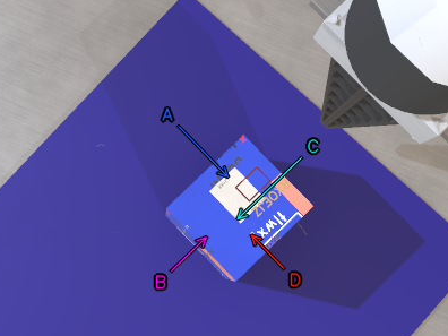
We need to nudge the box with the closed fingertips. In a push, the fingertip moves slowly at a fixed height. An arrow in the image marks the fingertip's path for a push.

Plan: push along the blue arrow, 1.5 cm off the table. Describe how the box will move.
It slides, and turns clockwise by about 10° (seen from above).
